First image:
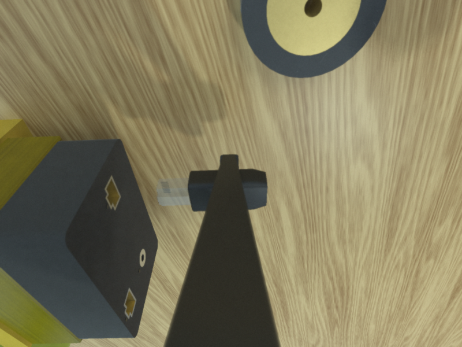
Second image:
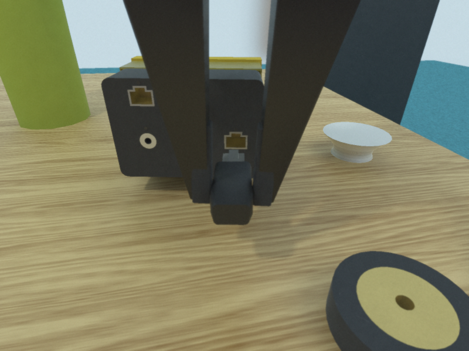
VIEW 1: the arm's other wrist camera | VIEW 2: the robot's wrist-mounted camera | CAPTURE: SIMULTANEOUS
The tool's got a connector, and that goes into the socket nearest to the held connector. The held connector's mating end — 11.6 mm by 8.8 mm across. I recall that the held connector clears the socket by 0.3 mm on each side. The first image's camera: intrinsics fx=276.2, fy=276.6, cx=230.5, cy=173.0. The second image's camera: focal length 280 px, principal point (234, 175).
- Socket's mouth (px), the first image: (113, 193)
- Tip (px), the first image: (159, 192)
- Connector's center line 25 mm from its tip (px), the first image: (212, 190)
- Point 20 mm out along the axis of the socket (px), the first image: (154, 191)
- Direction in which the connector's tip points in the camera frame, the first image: [-1.00, 0.04, 0.03]
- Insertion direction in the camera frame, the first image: [-1.00, 0.04, 0.03]
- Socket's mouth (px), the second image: (235, 142)
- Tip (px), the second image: (233, 158)
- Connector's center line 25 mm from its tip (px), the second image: (232, 182)
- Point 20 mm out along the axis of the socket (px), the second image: (235, 156)
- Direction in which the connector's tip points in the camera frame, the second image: [0.02, -0.51, 0.86]
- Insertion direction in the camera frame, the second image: [0.02, -0.51, 0.86]
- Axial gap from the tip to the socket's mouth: 22.2 mm
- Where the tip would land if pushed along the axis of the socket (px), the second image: (234, 142)
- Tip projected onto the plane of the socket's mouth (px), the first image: (113, 194)
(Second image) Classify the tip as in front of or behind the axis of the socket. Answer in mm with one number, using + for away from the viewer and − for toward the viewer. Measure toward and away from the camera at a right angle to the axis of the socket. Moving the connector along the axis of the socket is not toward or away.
0.2
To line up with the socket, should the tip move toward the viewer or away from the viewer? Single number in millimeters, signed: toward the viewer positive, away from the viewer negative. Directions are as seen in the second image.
0.2
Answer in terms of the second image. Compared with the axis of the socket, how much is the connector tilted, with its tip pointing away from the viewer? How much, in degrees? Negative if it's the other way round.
0
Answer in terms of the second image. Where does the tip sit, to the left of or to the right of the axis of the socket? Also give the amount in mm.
0.8 mm left
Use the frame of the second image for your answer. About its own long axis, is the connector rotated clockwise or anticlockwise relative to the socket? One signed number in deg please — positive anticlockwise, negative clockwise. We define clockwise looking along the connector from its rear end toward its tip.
1
